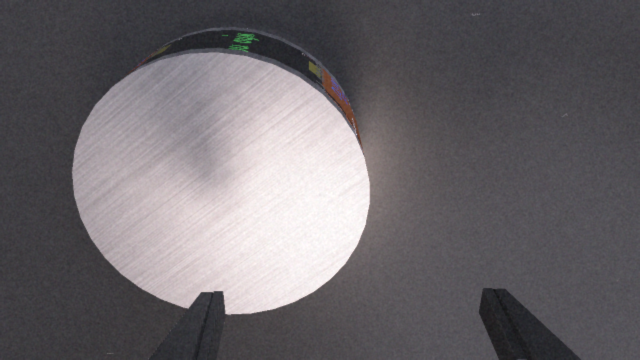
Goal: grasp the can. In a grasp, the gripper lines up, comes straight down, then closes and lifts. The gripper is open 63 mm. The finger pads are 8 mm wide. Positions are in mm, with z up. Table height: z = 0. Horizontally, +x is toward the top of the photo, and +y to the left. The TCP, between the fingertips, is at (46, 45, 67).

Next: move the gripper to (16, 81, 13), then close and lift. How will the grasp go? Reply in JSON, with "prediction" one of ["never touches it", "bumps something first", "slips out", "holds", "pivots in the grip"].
{"prediction": "slips out"}

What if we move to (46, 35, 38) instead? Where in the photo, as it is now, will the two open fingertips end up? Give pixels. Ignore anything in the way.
(274, 240) and (487, 238)

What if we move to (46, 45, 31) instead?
(241, 227) and (446, 225)

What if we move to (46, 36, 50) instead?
(268, 263) and (497, 261)

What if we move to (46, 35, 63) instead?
(268, 292) and (516, 289)
